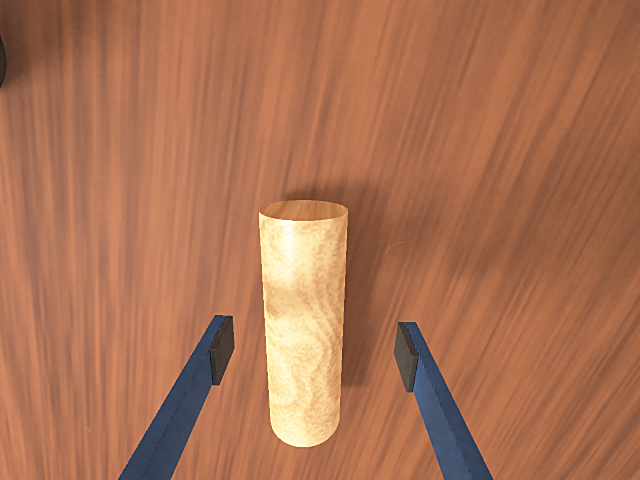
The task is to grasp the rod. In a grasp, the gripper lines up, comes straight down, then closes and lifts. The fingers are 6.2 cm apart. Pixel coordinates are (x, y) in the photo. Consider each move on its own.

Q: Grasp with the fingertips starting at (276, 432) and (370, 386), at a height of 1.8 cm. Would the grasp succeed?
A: No

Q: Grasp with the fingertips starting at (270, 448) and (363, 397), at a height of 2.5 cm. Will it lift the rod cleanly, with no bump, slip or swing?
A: No

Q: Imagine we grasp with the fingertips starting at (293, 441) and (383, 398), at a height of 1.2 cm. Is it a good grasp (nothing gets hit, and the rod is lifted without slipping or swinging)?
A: No.
